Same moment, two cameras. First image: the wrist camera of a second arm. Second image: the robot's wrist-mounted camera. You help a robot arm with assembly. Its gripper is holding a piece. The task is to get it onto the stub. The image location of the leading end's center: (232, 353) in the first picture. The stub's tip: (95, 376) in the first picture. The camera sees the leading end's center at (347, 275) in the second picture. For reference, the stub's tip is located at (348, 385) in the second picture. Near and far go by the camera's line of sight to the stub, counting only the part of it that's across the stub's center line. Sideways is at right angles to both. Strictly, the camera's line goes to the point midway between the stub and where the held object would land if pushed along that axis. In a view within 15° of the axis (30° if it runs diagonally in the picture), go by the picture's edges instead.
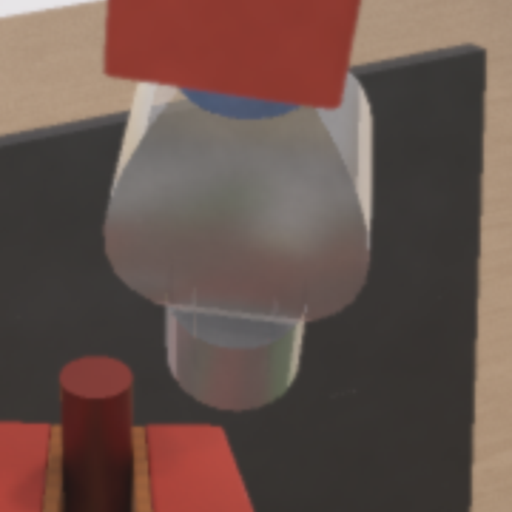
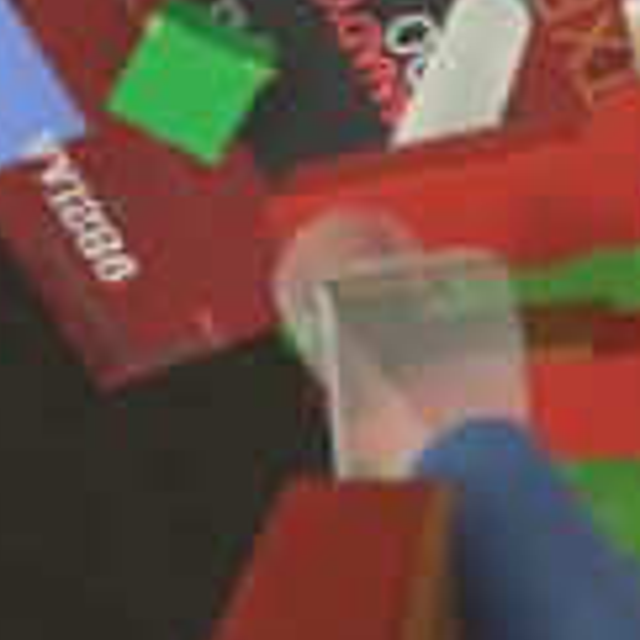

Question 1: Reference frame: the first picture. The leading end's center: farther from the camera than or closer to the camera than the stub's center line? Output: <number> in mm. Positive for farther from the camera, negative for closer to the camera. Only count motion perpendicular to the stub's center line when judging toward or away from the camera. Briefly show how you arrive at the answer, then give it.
The first picture: leading end at (232, 353), stub at (95, 376)
The second picture: leading end at (347, 275), stub at (348, 385)
Let g be the gap along the axis, d the offset away from the first picture's camera, and s the offset to the right in the first picture
s ≈ 13.5 mm
In the first picture it looks 2.0 mm out along the axis: 0.83 g + 0.56 d - 0.04 s = 2.0
In the second picture it looks -3.4 mm across the axis (right is positive): -0.86 d - 0.52 s = -3.4
Solving: g = 5.9 mm, d = -4.2 mm
=> -4.2
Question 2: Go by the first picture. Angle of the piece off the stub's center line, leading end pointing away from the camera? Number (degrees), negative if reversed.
25
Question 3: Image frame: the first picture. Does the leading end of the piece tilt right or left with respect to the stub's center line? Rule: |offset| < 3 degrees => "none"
none
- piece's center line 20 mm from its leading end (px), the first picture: (239, 222)
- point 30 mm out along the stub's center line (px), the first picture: (91, 102)
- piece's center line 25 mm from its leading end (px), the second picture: (429, 407)
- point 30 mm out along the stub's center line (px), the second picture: (269, 589)
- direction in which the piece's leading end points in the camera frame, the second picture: [-0.34, -0.24, 0.91]
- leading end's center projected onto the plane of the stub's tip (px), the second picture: (361, 244)
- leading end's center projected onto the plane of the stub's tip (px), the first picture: (229, 405)
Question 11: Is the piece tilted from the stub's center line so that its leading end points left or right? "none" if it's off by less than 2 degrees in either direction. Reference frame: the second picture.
left
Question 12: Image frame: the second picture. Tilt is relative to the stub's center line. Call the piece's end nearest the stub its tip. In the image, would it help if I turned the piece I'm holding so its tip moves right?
Yes
